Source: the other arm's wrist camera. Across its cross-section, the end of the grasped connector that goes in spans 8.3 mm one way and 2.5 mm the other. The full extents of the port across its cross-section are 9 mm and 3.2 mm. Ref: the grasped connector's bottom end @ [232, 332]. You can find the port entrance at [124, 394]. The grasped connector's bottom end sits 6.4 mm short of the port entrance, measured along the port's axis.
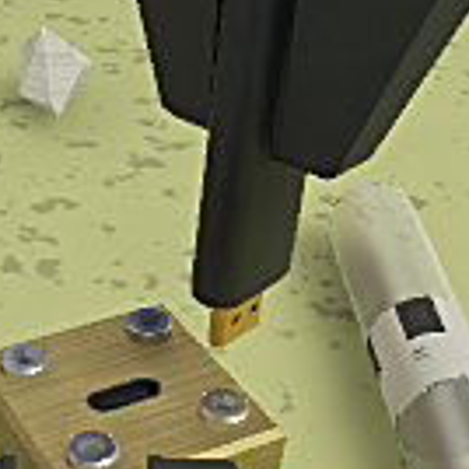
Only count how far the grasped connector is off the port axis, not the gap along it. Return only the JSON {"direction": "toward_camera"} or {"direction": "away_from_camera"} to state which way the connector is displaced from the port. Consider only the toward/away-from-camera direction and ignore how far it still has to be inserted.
{"direction": "away_from_camera"}
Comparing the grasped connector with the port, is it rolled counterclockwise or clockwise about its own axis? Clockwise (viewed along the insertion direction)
counterclockwise
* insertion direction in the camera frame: [-0.04, 0.75, 0.66]
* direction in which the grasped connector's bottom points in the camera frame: [-0.04, 0.78, 0.63]
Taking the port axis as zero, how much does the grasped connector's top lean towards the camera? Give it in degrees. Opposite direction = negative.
-2
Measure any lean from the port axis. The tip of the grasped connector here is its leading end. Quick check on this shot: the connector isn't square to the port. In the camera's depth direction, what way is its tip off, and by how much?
Toward the camera, 2°
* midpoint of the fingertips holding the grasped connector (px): [261, 139]
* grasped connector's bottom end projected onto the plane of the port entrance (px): [226, 373]
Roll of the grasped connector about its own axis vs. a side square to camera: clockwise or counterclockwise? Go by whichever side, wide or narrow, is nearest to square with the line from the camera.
clockwise
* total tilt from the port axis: 2°
